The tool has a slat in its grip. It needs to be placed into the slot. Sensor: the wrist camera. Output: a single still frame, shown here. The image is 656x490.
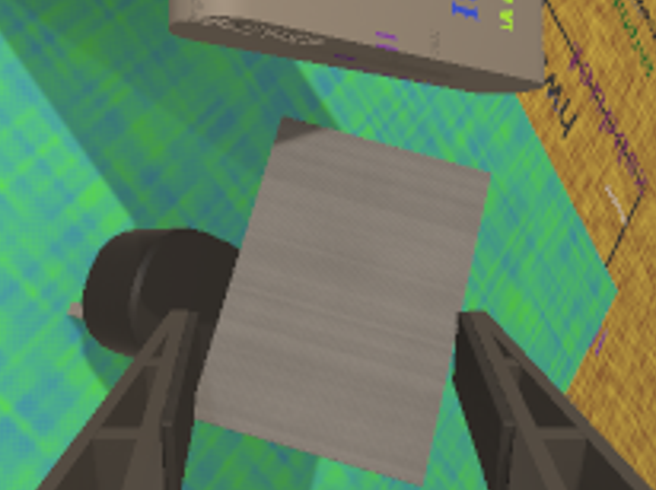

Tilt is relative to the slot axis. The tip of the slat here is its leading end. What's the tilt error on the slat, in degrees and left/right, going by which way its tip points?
14° right
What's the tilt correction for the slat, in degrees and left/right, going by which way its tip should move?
14° left
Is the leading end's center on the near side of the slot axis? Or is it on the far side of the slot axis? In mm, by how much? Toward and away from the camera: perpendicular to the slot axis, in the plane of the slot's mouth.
Unclear from this view: somewhere between 6.0 mm to the near side and 6.0 mm to the far side. I'd look again from closer, or from another side.
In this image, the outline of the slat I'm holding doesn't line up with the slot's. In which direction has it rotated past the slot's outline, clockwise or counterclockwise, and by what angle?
Counterclockwise, 39°.
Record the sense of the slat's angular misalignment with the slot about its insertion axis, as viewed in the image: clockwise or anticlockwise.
anticlockwise
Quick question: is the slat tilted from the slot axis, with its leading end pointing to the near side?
no
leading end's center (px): [385, 145]
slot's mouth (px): [384, 63]
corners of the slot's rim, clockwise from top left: [288, 48], [304, 43], [467, 76], [450, 80]
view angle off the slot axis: 78°
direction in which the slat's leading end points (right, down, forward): [0.27, -0.91, 0.30]
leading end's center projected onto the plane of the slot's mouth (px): [384, 68]
